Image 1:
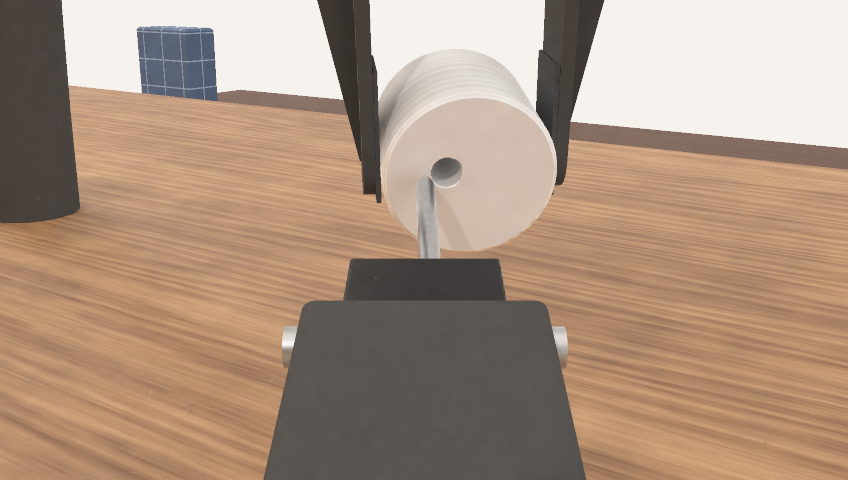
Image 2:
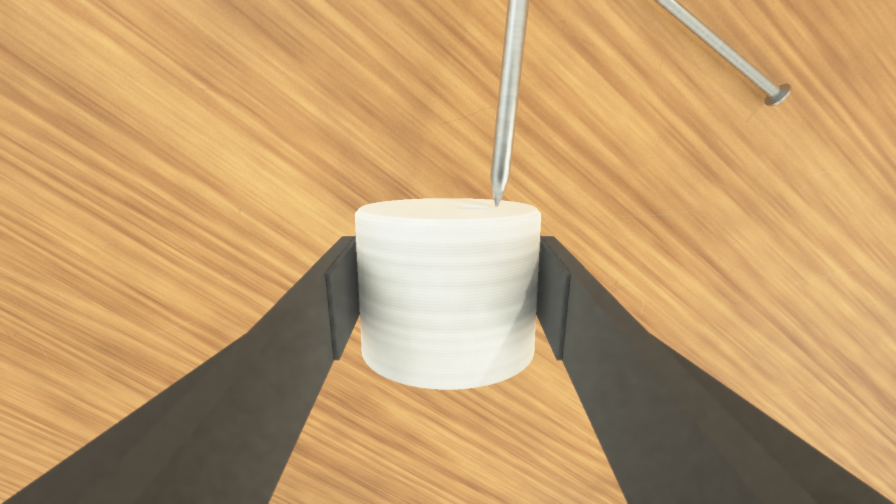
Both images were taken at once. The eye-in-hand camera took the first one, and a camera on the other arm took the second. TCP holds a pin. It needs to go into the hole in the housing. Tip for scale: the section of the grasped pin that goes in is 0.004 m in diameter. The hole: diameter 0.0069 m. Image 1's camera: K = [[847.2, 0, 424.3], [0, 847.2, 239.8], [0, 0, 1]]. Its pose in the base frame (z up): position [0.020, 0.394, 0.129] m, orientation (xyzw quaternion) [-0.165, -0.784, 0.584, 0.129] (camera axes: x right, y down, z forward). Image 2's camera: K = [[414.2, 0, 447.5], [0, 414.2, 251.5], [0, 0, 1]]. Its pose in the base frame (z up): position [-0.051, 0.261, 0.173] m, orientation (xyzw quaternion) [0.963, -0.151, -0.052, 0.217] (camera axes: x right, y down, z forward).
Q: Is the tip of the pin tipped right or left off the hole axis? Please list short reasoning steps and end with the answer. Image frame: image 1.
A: Tip at x=424, y=174
30 mm back along its center line: x=428, y=243
If it were straight, that would be at x=441, y=243
The difference has a component of 12.6 px left
At about 5.41 px/mm, that's 12.6 / 5.41 = 2.3 mm
Its back end leans asin(2.3 / 30) = 4° that way, so its tip points right
Final answer: Right

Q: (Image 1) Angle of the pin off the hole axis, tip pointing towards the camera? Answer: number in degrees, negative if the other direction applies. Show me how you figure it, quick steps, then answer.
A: Tip at x=424, y=174
30 mm back along its center line: x=428, y=243
If it were straight, that would be at x=441, y=243
The difference has a component of 3.2 px closer to the camera
At about 4.67 px/mm, that's 3.2 / 4.67 = 0.7 mm
Its back end leans asin(0.7 / 30) = 1° that way, so its tip points farther from the camera
Final answer: -1
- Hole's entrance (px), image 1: x=446, y=172
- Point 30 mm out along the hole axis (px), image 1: x=467, y=241
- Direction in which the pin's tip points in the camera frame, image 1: [-0.02, -0.49, 0.87]
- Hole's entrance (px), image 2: x=473, y=207
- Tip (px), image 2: x=496, y=206
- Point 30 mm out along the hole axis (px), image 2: x=475, y=51
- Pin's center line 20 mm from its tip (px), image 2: x=507, y=105
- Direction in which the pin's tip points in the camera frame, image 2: [-0.08, 0.97, 0.22]
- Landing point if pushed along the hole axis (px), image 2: x=496, y=207
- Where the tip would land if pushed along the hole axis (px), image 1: x=424, y=174

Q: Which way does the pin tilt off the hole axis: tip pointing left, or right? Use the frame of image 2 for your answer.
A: Left

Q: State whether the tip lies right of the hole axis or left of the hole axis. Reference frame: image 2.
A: Right

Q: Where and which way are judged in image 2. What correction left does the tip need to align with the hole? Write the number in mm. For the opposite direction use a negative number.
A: 4.8
